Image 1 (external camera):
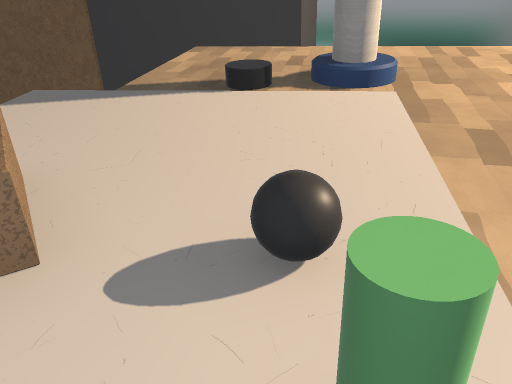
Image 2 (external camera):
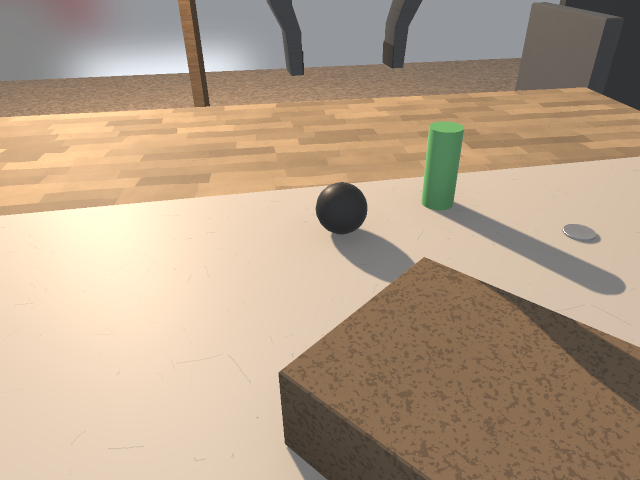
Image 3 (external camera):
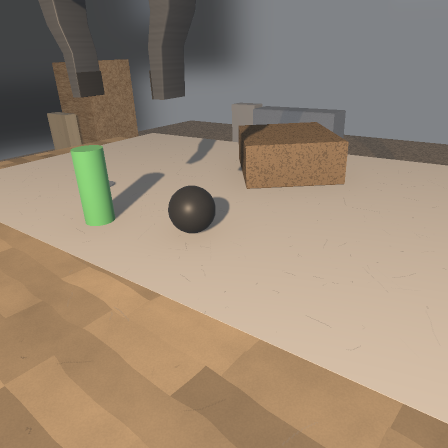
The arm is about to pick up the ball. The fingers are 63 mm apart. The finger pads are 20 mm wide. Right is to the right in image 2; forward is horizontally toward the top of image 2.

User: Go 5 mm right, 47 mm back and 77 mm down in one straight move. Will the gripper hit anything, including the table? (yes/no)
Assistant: no
